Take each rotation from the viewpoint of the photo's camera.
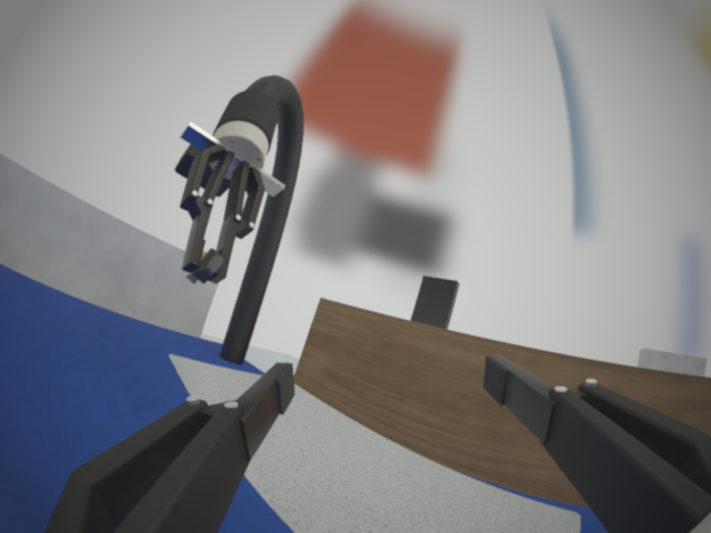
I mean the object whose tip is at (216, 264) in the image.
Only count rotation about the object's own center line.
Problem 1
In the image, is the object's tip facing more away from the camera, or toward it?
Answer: toward

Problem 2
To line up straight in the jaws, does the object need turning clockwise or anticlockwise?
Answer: anticlockwise
